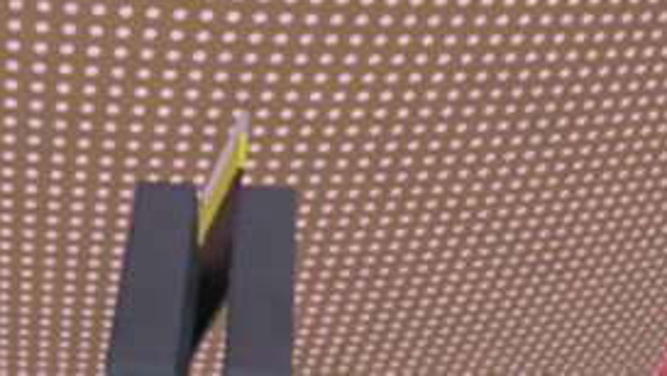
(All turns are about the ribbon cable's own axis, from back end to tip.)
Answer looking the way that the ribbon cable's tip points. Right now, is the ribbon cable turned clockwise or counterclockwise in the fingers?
Clockwise
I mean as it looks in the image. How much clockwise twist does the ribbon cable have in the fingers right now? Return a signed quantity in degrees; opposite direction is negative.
18
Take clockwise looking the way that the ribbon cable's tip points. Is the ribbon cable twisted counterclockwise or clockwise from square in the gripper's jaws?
Clockwise
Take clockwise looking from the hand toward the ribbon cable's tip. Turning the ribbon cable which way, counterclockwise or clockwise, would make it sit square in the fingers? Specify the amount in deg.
Counterclockwise, 18°
